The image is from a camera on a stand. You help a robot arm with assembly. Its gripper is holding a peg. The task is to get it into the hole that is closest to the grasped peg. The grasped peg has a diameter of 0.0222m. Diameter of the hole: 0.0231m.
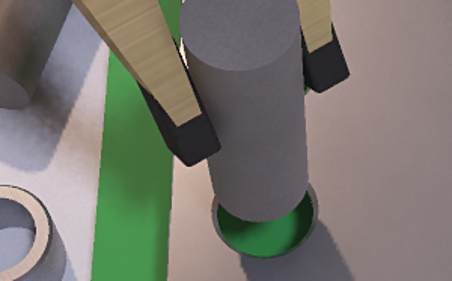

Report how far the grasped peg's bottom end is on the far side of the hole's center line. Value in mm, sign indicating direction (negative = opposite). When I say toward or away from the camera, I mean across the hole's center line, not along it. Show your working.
Tip at (260, 178), hole at (264, 209)
Gap along the axis ≈ 13.4 mm
Pushed straight in, it lands at (263, 204)
Its miss has a component of 6.0 px away from the camera
Scale that way ≈ 3.76 px/mm
Offset = 6.0 / 3.76 = 1.6 mm
Final answer: 1.6
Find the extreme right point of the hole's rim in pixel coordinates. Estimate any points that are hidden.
(312, 203)
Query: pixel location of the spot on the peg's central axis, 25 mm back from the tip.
(253, 123)
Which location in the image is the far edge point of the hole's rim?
(259, 167)
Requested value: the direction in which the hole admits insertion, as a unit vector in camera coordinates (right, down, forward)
[0.03, 0.39, 0.92]
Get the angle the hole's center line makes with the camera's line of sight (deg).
26
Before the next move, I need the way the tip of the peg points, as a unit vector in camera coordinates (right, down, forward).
[0.03, 0.39, 0.92]
